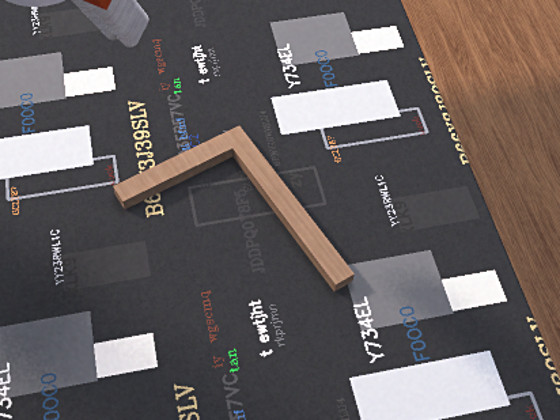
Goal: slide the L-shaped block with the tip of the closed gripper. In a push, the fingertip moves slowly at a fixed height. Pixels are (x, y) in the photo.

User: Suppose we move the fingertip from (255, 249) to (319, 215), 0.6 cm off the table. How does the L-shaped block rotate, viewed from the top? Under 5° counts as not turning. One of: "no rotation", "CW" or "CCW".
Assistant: CCW
